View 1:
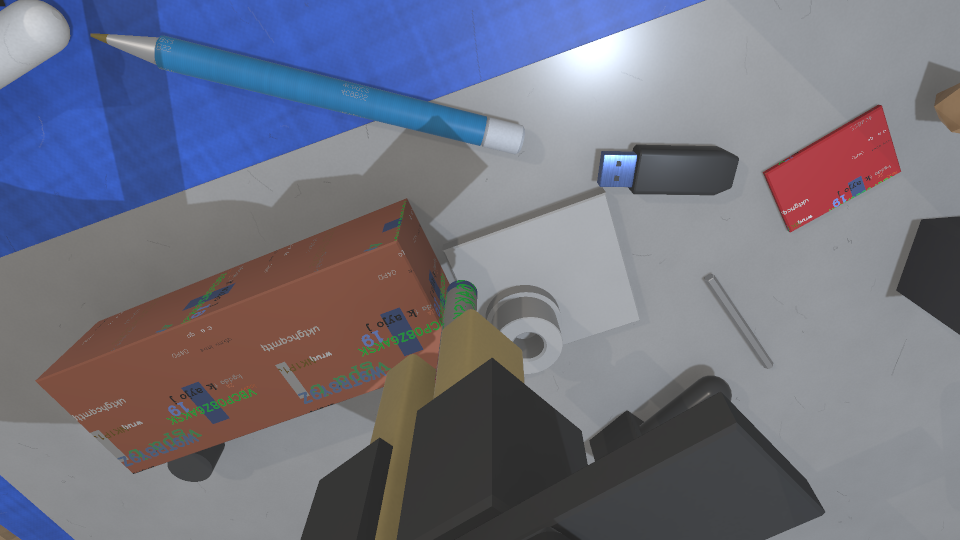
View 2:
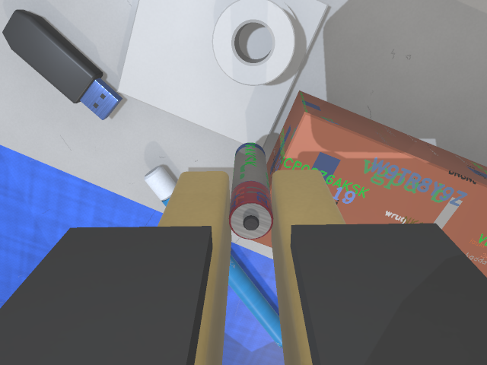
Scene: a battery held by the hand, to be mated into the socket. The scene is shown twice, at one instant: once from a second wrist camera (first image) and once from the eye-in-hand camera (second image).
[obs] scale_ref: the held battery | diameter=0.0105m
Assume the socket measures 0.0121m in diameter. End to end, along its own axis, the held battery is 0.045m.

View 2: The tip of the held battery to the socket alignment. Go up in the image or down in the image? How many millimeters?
up, 36.3 mm
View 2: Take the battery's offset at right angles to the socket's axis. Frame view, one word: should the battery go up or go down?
up
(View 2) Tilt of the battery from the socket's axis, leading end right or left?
left
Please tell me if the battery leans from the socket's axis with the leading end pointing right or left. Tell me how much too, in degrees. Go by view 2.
left, 5°
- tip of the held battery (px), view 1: (462, 292)
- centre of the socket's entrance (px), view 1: (528, 347)
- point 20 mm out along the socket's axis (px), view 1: (535, 382)
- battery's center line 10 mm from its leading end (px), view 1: (460, 309)
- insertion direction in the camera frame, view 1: [-0.05, -0.48, 0.88]
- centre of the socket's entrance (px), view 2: (253, 43)
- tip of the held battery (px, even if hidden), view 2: (250, 156)
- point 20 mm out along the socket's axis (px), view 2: (247, 47)
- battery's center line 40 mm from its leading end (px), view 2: (250, 213)
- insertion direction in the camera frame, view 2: [0.10, -0.41, 0.90]
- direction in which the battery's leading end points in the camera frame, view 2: [0.01, -0.41, 0.91]
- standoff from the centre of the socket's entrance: 4.4 mm
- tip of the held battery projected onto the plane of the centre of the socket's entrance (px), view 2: (251, 152)
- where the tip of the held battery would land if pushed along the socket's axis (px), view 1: (461, 285)
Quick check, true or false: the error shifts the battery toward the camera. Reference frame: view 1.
True
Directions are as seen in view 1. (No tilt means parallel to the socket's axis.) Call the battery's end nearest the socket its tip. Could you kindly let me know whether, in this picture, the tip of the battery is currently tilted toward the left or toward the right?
The tip is tilted toward the right.
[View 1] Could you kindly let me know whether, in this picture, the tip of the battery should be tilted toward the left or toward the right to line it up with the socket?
The tip should be tilted toward the left.
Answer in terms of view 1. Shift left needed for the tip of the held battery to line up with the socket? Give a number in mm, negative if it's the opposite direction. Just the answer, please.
-21.1
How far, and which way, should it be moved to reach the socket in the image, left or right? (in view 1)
21.1 mm right
